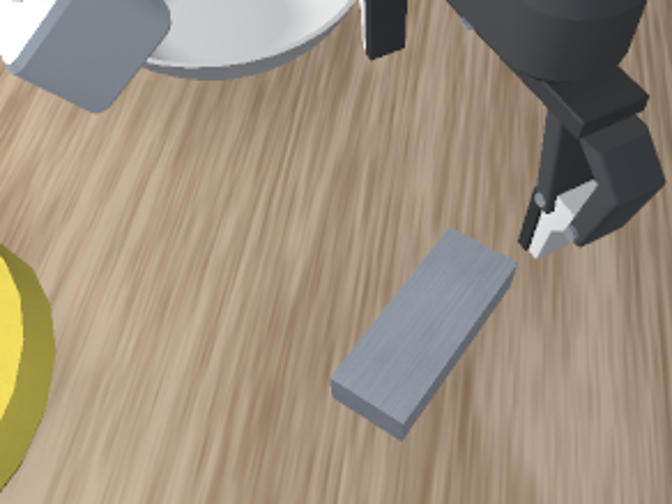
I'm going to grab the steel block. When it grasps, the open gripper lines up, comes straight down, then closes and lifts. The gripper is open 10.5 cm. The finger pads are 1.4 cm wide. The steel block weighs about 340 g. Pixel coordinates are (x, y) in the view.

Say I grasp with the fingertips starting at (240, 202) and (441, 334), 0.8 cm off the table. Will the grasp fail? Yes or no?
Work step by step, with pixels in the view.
Way in: a finger hits the steel block at (432, 337).
Answer: Yes
